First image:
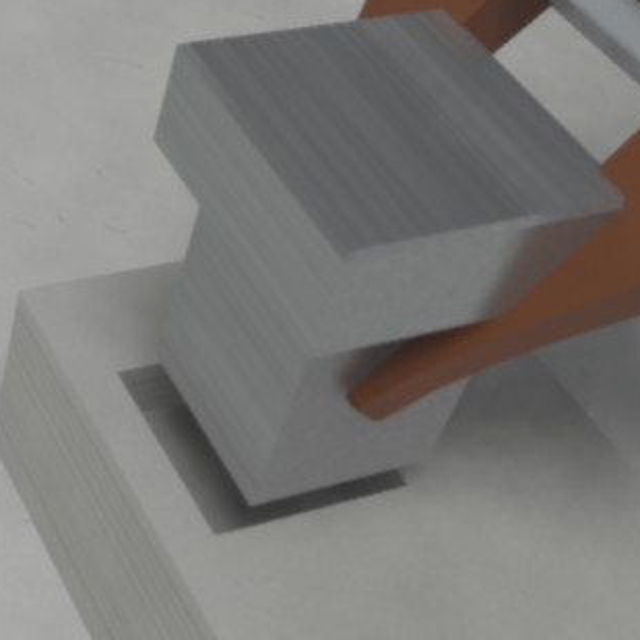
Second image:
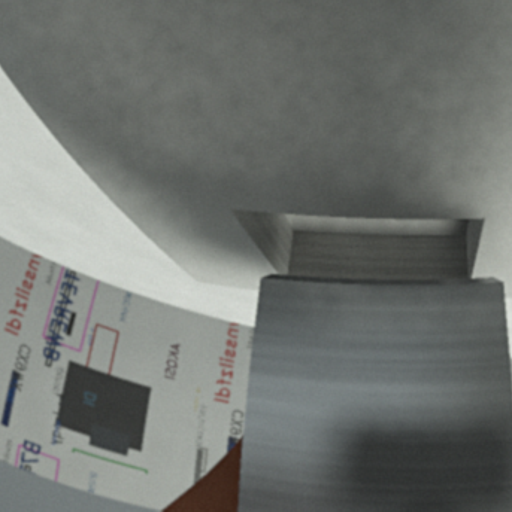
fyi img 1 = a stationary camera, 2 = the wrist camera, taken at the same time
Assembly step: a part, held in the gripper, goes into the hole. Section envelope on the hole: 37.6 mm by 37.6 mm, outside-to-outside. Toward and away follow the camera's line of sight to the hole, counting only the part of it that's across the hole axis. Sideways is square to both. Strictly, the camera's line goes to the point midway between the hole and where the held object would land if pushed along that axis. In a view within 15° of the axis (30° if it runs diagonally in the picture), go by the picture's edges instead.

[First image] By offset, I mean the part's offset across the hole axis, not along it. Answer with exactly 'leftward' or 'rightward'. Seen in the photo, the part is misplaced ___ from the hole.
rightward
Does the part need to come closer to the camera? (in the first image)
No.
